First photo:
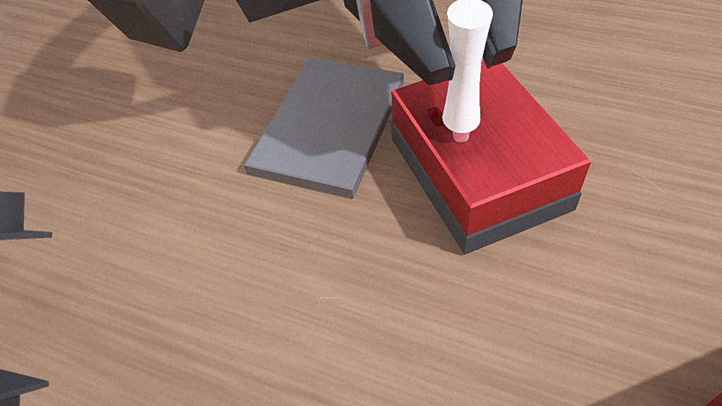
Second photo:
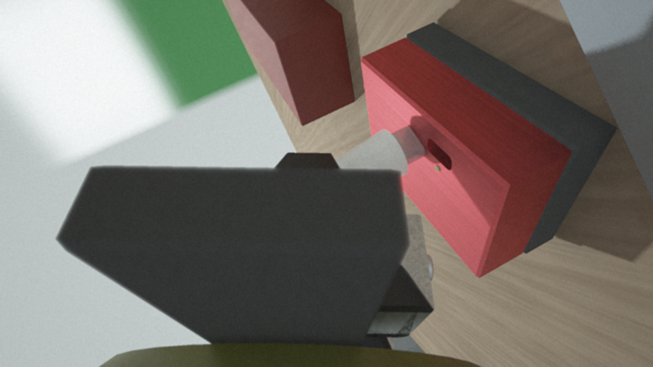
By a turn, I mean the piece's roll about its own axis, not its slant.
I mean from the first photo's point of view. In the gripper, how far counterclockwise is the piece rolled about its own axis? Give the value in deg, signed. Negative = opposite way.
-13

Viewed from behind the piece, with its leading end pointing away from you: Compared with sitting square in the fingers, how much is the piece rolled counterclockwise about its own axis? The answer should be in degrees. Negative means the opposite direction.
-13

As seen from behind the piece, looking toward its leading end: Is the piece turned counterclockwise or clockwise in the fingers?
clockwise

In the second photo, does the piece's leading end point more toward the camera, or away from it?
away

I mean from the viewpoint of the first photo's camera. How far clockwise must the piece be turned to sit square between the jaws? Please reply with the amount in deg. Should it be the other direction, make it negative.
-13
